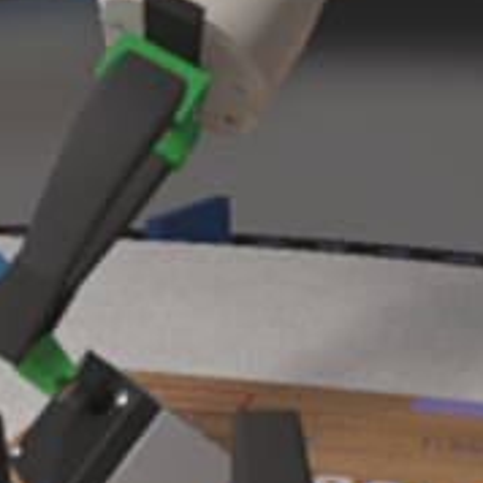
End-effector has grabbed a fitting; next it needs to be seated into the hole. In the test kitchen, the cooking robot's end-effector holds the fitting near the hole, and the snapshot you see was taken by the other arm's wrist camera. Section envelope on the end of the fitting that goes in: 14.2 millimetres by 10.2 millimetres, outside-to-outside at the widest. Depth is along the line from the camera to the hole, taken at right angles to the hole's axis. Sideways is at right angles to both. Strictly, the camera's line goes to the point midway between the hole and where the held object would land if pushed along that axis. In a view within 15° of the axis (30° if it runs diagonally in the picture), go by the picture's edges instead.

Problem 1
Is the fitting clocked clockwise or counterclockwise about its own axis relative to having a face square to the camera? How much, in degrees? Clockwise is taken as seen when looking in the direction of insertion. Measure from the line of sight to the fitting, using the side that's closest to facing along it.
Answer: Can't tell exactly from this view: probably between 27° clockwise and 3° counterclockwise. A closer look or another angle would help.
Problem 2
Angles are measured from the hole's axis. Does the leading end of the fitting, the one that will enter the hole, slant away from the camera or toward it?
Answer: toward
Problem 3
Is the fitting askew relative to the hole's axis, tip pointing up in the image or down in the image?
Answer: Down
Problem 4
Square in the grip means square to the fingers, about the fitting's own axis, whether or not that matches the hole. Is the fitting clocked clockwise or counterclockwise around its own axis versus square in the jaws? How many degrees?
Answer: Can't tell exactly from this view: somewhere between 19° clockwise and 10° counterclockwise. I'd look again from closer, or from another side.
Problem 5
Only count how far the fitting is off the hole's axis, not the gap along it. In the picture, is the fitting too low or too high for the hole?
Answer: It's too low in the picture.
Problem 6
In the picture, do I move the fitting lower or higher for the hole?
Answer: Move it higher in the picture.
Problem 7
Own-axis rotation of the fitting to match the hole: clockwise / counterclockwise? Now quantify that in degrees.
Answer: Can't tell exactly from this view: probably between 21° clockwise and 8° counterclockwise. I'd look again from closer, or from another side.
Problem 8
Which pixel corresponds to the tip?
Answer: [80, 400]
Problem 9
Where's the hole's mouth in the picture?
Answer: [101, 401]
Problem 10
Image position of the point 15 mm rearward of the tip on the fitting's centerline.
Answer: [48, 367]
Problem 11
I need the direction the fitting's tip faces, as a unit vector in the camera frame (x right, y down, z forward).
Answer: [0.67, 0.71, 0.20]
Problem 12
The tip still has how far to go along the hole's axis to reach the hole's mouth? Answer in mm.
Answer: 7 mm
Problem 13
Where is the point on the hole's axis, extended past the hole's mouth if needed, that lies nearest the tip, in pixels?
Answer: [84, 390]
